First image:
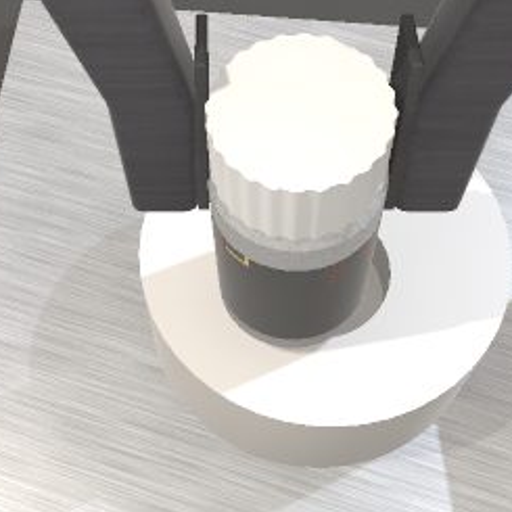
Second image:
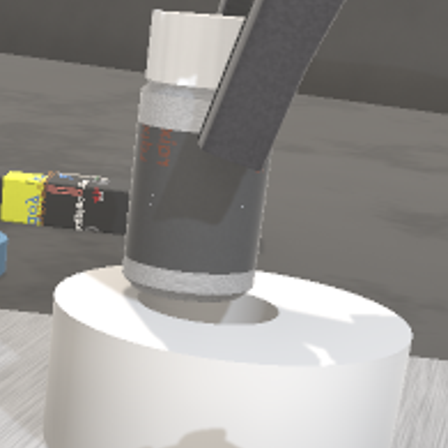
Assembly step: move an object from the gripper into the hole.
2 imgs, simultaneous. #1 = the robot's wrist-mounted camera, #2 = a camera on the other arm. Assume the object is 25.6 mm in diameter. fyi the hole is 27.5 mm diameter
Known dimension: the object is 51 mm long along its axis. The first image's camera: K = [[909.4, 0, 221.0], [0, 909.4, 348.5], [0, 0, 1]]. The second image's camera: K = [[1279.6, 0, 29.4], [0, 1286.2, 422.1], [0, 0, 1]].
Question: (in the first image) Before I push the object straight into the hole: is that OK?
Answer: No. Move the object 4 mm right and 5 mm away from the camera. Then push it straight in.
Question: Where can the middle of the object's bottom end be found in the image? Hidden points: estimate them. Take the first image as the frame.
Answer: (291, 285)
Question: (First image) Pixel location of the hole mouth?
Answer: (314, 269)
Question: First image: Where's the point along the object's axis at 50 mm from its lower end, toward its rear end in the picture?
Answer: (300, 113)
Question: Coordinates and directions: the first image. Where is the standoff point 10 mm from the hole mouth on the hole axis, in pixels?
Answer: (319, 242)
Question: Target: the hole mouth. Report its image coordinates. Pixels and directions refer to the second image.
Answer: (207, 303)
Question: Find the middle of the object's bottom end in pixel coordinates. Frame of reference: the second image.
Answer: (186, 288)
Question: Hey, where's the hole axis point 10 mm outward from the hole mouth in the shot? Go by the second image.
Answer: (214, 253)
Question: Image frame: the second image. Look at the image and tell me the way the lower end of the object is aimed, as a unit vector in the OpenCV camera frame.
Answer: [-0.08, 0.94, 0.33]
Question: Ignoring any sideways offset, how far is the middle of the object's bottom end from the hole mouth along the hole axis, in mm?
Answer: 2 mm
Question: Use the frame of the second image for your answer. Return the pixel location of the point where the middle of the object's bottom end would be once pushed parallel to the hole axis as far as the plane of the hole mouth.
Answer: (185, 296)
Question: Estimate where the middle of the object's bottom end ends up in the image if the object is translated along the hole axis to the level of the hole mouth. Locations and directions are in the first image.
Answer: (291, 289)
